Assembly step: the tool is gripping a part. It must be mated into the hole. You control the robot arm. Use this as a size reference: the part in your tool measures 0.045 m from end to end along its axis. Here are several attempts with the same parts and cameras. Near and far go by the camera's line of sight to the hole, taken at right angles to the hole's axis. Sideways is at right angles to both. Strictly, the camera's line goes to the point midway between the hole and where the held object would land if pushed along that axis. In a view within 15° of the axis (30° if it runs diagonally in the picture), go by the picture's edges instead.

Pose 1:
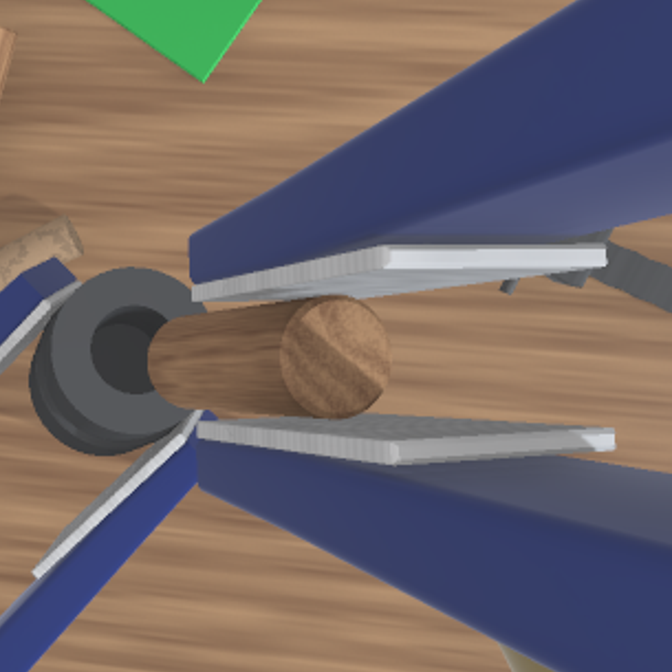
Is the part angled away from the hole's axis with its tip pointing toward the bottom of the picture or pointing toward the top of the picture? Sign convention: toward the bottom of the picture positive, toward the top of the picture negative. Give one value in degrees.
-7
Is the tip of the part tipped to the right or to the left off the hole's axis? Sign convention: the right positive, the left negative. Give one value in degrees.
-11
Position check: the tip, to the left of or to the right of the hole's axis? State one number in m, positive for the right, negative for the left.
0.0043
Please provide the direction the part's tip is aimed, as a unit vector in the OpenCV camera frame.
[-0.28, 0.03, 0.96]

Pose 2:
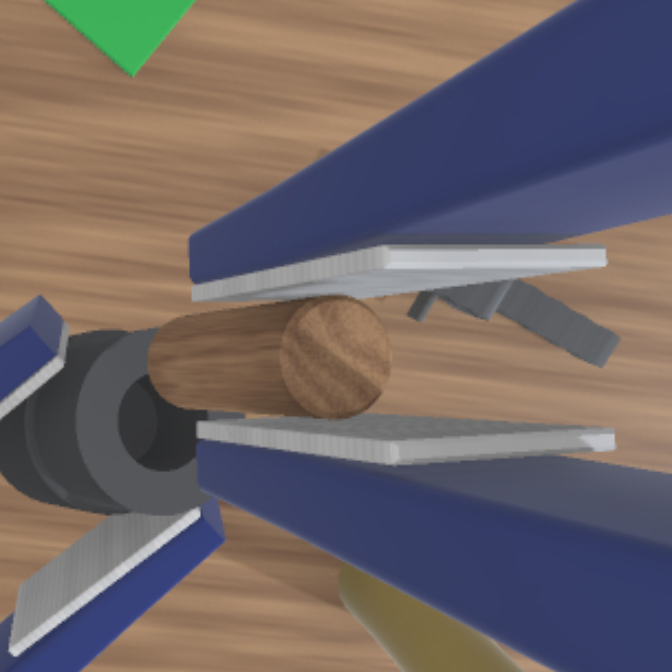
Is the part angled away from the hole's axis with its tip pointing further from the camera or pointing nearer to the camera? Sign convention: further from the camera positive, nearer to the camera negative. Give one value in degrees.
5
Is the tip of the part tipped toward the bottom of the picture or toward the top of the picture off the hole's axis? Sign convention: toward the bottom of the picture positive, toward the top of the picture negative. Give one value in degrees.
-2
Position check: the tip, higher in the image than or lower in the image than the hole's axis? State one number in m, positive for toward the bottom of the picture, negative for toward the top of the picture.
-0.0089
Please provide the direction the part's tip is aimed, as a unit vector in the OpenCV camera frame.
[-0.28, 0.03, 0.96]

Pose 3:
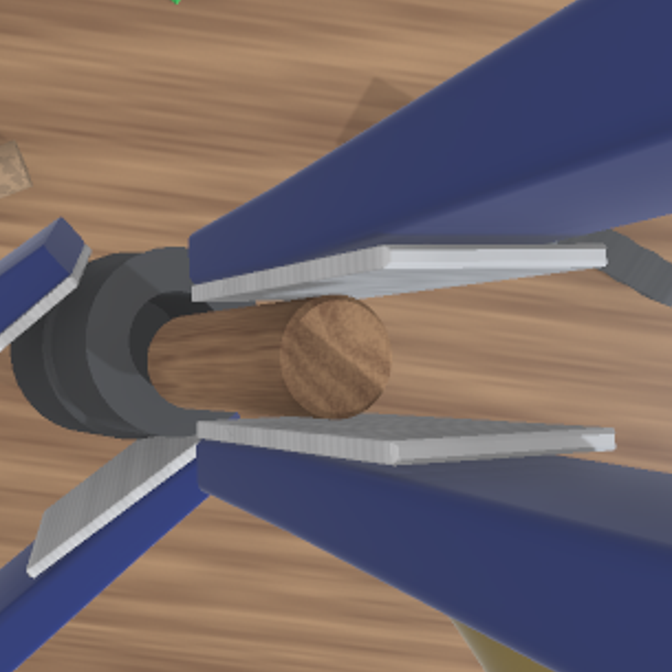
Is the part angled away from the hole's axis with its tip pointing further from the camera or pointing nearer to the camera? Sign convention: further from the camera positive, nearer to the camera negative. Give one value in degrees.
0
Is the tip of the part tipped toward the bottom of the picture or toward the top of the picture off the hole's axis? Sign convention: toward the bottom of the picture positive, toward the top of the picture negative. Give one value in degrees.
0
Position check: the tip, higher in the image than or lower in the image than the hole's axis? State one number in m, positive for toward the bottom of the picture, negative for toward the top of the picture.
0.0032
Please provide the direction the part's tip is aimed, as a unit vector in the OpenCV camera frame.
[-0.28, 0.03, 0.96]

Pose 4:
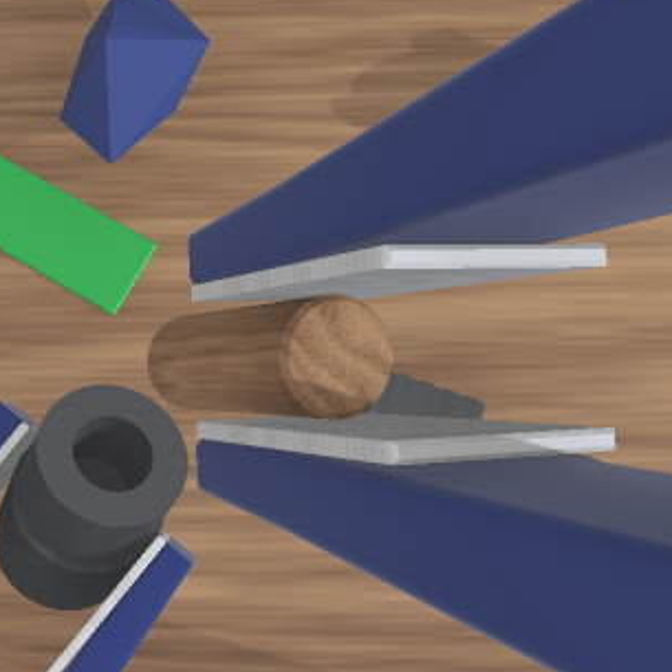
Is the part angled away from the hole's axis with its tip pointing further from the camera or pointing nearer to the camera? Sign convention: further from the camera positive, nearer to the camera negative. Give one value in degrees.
23
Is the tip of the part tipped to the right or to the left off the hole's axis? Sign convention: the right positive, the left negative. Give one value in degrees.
-18
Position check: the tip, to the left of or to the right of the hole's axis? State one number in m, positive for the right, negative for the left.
0.0034
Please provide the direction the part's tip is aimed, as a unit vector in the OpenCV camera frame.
[-0.28, 0.03, 0.96]

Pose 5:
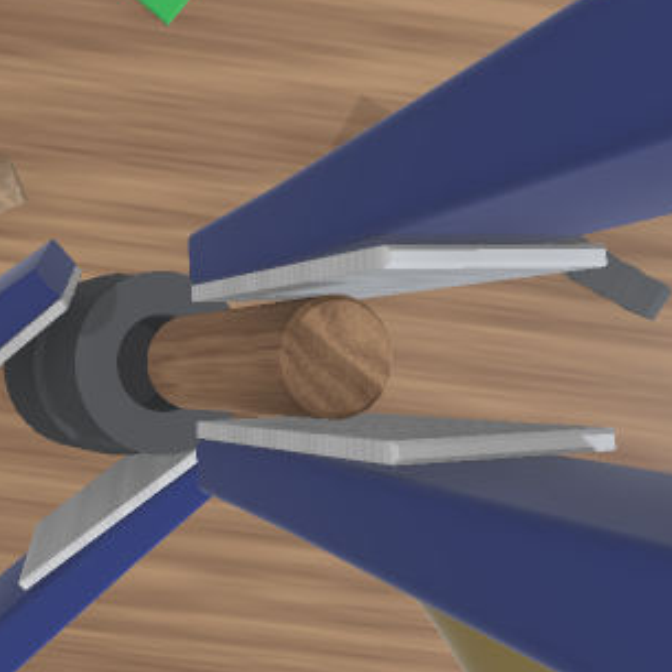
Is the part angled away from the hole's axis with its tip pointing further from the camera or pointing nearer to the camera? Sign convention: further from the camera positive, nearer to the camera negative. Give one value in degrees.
0
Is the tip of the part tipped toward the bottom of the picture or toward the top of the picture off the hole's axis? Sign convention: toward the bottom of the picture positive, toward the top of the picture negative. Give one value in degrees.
0
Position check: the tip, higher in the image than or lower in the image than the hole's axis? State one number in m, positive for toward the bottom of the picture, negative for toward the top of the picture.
0.0000
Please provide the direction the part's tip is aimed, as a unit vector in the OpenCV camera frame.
[-0.28, 0.03, 0.96]

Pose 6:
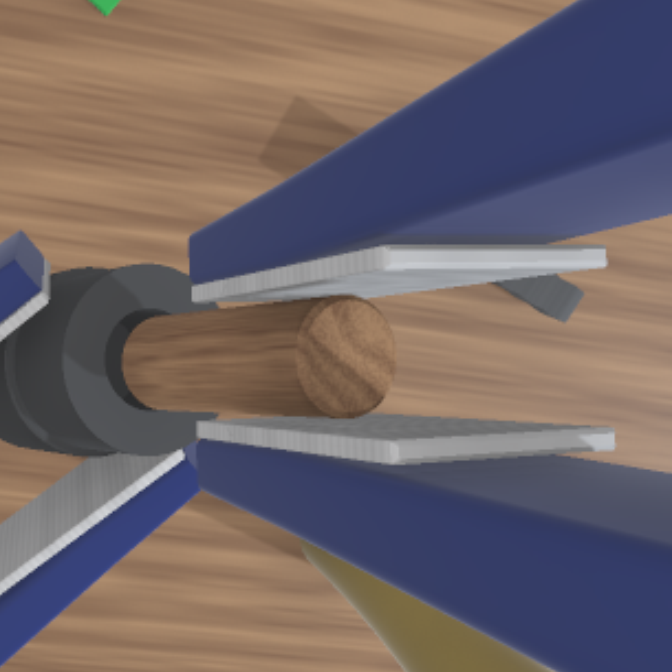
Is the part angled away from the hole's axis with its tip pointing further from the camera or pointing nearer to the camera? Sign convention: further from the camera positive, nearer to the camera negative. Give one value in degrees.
0
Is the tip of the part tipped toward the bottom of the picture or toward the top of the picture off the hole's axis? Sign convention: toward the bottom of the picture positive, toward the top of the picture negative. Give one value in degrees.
0
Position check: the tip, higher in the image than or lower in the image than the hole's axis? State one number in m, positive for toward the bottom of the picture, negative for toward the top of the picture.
0.0006
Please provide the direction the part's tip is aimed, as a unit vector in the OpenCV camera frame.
[-0.41, 0.04, 0.91]

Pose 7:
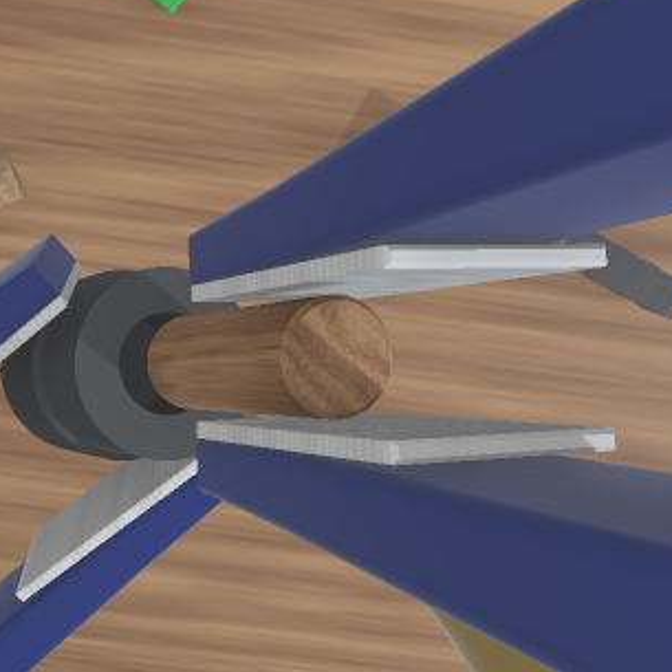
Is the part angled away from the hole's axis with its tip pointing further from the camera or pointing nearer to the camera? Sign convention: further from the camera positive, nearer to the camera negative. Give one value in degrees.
0
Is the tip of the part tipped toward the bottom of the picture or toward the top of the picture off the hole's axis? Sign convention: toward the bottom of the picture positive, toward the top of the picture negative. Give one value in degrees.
0
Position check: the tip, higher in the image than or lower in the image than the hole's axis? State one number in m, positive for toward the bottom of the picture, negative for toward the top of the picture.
-0.0001
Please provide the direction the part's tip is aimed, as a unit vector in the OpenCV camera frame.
[-0.28, 0.03, 0.96]
